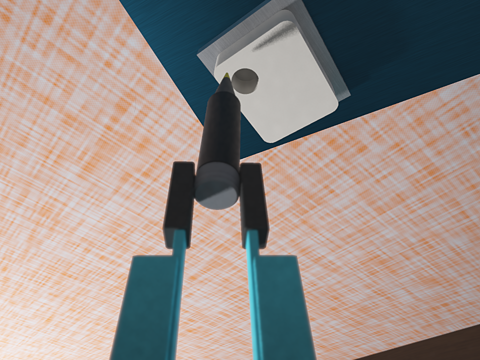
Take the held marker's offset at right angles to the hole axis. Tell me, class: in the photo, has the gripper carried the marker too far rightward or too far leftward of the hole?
It has carried it too far leftward.

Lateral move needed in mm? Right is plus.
13 mm

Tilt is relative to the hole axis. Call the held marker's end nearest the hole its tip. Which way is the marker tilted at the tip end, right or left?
Left

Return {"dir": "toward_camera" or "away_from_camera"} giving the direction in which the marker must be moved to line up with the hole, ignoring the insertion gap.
{"dir": "away_from_camera"}
